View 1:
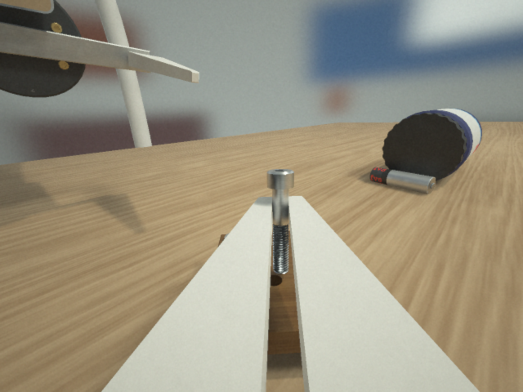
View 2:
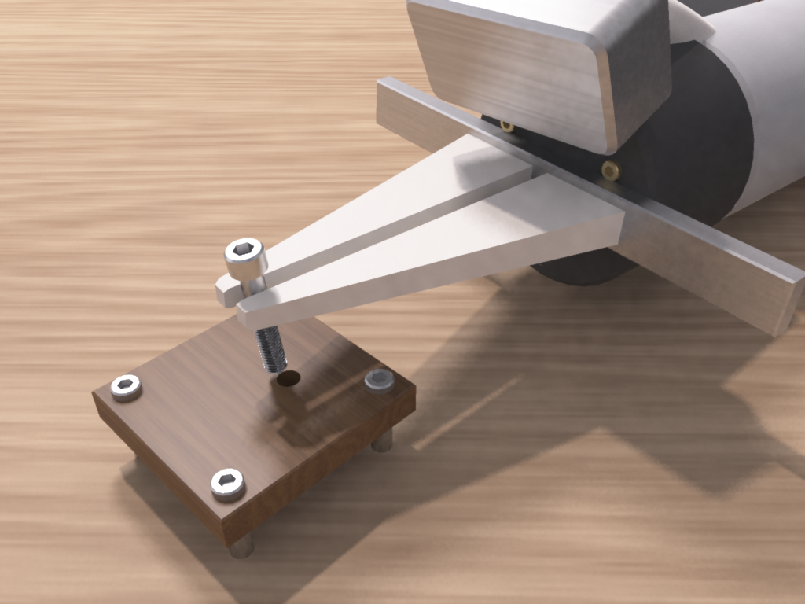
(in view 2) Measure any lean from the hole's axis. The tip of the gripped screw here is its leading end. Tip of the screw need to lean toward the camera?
Yes

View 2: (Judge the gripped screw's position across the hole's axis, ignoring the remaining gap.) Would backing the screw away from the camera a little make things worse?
Yes

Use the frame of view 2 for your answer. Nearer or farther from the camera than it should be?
farther

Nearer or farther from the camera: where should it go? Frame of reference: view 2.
nearer

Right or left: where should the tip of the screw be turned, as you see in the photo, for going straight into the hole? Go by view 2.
left

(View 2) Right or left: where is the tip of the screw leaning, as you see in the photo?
right

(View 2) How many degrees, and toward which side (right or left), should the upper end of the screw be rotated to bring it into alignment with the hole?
5° to the right

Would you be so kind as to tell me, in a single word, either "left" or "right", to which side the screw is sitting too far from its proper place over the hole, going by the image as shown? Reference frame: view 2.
left
